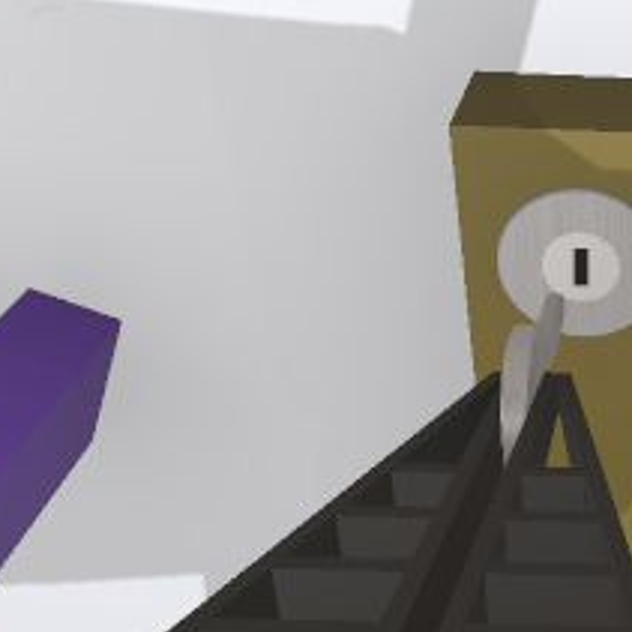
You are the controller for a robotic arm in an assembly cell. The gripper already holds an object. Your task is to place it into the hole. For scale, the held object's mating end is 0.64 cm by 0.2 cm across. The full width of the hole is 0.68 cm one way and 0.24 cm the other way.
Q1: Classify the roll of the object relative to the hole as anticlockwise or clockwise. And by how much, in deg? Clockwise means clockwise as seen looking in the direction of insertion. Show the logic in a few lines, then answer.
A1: Across its leading end, its midline runs from [551, 305] to [564, 305]
Matched to the hole, that would run from [551, 305] to [564, 305]
So it's rolled about 0°
Answer: 0°
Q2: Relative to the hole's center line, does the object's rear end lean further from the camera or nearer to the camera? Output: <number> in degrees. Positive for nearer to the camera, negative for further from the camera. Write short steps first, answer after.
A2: If it were straight, the object would be seen about 31° from end-on
It's seen about 24° from end-on
Its rear end leans 31 - 24 = 7° nearer to the camera, so its leading end points further from the camera
Answer: 7
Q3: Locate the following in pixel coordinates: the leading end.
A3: [558, 305]
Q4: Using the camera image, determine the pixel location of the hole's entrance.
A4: [581, 267]
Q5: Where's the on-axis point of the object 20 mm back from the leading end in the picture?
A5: [538, 362]
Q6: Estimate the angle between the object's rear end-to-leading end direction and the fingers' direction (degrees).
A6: 0
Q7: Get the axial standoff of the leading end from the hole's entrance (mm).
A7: 12.0
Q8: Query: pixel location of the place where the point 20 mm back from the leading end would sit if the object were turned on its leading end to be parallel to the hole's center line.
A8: [544, 379]
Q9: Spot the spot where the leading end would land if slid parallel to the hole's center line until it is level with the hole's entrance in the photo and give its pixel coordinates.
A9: [565, 267]
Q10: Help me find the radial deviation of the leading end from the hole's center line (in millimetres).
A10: 2.5
